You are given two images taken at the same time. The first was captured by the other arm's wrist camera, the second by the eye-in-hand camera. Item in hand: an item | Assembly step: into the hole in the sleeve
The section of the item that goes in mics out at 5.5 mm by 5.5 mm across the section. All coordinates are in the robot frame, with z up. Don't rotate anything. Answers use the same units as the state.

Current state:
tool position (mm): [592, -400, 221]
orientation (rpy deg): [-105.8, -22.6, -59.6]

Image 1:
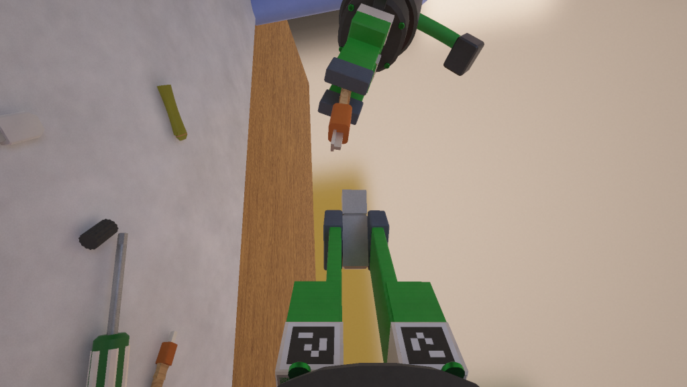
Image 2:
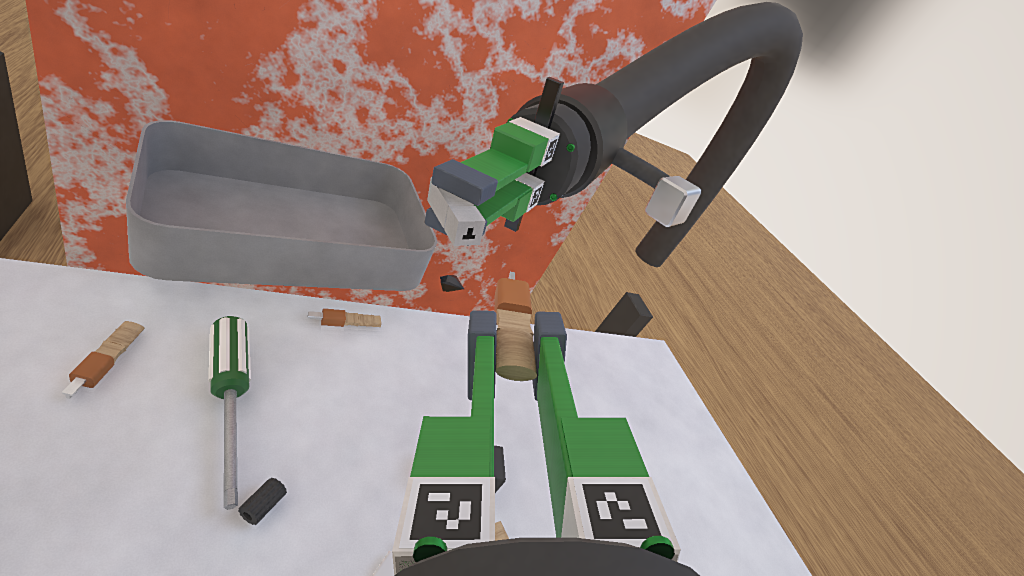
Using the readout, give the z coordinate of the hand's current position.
221
